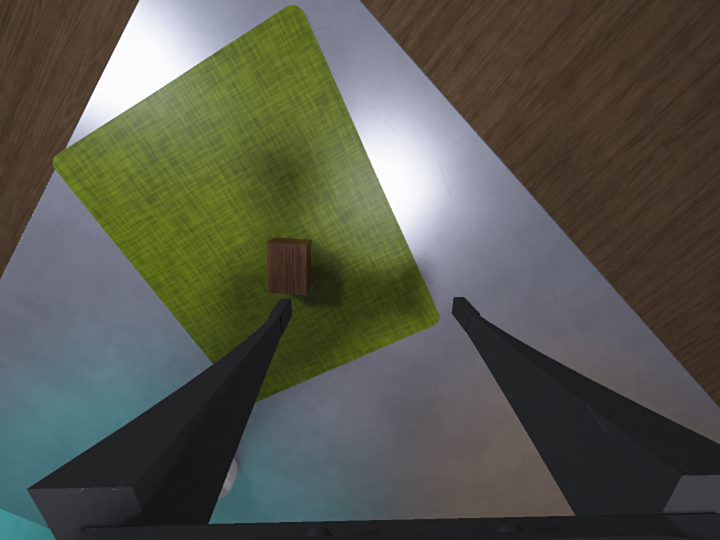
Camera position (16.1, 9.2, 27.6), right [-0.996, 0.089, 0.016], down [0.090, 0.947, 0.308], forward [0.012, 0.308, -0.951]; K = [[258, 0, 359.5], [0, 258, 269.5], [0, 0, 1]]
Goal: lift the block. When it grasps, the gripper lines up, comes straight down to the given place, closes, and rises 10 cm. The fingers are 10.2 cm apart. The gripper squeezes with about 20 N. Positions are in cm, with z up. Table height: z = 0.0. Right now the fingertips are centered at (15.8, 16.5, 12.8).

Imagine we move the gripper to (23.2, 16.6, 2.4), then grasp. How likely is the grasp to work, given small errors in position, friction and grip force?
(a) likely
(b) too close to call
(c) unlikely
a
